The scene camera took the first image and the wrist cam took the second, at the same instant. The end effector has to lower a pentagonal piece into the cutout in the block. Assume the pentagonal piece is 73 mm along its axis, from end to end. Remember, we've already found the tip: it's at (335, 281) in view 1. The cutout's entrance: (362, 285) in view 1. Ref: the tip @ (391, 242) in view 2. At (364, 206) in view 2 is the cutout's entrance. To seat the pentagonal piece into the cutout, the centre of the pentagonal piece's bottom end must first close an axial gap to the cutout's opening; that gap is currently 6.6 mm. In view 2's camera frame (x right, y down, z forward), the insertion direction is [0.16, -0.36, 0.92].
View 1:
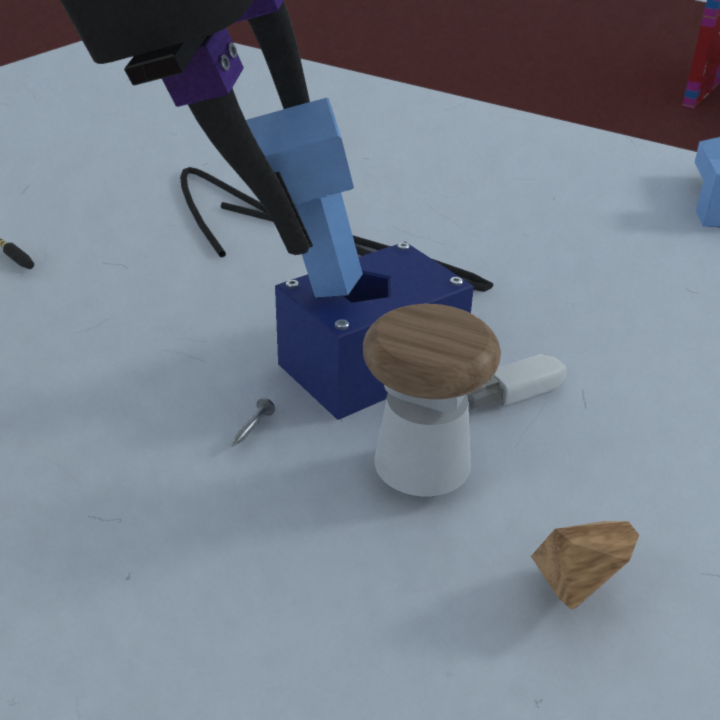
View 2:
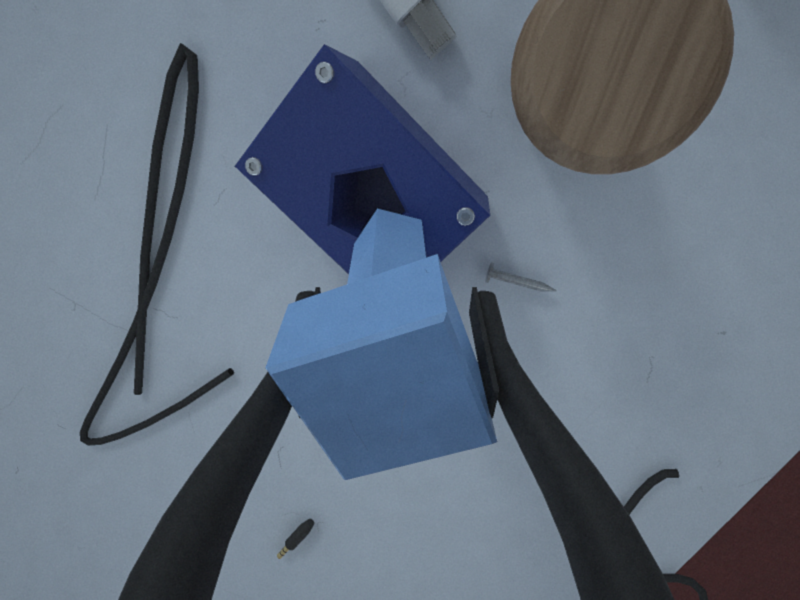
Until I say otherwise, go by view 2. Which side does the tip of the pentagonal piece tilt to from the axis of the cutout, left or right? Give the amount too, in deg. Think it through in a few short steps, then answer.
Tip at (391, 242)
50 mm back along its center line: (389, 336)
If it were straight, that would be at (352, 296)
The difference has a component of 35.4 px right
At about 4.41 px/mm, that's 35.4 / 4.41 = 8.0 mm
Its tail end leans asin(8.0 / 50) = 9° that way, so its tip points left
Answer: left, 9 deg

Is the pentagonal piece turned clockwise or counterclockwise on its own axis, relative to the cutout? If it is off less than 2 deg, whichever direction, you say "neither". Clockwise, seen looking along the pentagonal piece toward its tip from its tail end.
clockwise

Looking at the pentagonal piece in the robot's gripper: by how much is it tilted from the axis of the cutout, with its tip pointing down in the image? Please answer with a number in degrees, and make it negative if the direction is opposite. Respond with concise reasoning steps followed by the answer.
Tip at (391, 242)
50 mm back along its center line: (389, 336)
If it were straight, that would be at (352, 296)
The difference has a component of 41.0 px down in the image
At about 4.14 px/mm, that's 41.0 / 4.14 = 9.9 mm
Its tail end leans asin(9.9 / 50) = 11° that way, so its tip points up in the image
Answer: -11

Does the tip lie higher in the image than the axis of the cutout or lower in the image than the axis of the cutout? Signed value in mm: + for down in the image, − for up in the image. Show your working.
Tip at (391, 242), cutout at (364, 206)
Gap along the axis ≈ 6.6 mm
Pushed straight in, it lands at (395, 237)
Its miss has a component of 30.1 px down in the image
Scale that way ≈ 3.03 px/mm
Offset = 30.1 / 3.03 = 9.9 mm
Answer: 9.9

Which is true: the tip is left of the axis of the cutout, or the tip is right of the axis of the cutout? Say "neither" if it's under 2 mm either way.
right

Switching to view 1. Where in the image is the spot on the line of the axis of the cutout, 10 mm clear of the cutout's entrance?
(363, 265)

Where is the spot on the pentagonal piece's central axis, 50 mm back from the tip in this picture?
(305, 180)

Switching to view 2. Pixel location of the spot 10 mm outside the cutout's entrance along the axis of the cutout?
(357, 211)

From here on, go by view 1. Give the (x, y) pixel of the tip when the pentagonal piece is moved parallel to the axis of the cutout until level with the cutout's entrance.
(335, 294)
